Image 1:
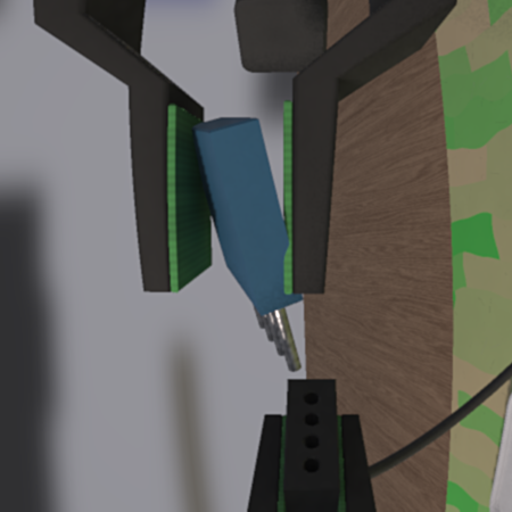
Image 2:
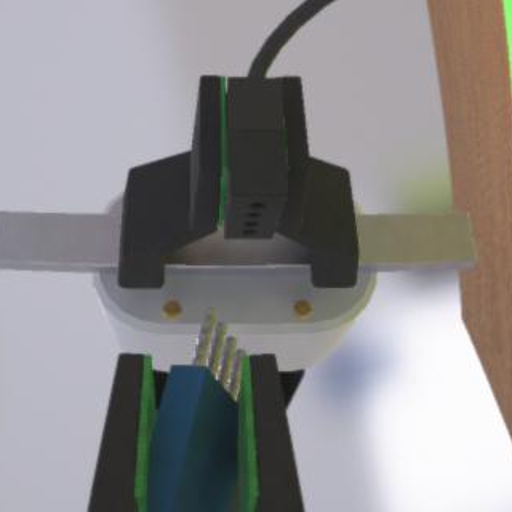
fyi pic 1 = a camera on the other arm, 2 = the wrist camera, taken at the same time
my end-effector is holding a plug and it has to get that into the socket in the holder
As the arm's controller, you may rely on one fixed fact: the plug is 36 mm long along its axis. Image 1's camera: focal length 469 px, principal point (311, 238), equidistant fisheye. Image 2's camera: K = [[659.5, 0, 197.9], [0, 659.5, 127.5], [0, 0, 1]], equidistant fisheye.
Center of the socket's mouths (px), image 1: (311, 429)
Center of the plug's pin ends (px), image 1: (278, 345)
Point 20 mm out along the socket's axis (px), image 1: (311, 369)
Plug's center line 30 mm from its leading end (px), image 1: (228, 165)
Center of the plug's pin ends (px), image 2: (227, 332)
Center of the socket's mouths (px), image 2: (253, 220)
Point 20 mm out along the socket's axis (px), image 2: (255, 323)
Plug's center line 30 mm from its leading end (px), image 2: (188, 495)
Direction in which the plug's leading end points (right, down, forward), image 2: [0.22, -0.70, 0.68]
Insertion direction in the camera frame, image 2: [0.01, -0.89, 0.45]
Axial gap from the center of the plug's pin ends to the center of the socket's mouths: 22.0 mm
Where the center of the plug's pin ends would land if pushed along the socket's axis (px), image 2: (225, 214)
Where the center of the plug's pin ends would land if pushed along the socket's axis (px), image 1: (284, 415)
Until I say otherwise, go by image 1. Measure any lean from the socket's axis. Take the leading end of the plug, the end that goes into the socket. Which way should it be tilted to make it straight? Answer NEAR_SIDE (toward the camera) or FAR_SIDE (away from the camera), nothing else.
FAR_SIDE
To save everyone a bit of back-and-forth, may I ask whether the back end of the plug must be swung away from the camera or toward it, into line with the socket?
Toward
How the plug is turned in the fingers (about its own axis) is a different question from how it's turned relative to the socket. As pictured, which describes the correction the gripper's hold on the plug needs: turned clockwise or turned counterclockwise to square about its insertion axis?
It needs to be turned clockwise.
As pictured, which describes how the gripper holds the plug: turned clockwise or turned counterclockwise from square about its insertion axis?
It's held turned counterclockwise from square.
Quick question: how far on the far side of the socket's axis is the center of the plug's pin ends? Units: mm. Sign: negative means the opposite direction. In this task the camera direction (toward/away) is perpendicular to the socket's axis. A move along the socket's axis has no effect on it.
3.6
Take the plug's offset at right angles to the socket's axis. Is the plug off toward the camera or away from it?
away
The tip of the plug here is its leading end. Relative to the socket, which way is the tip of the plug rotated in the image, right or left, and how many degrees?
Right, 11.2 degrees
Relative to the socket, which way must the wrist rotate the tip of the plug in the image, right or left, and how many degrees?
Left, 11.2 degrees
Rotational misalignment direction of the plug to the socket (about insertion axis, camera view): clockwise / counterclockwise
counterclockwise
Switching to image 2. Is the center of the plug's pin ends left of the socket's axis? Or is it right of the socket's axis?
Left
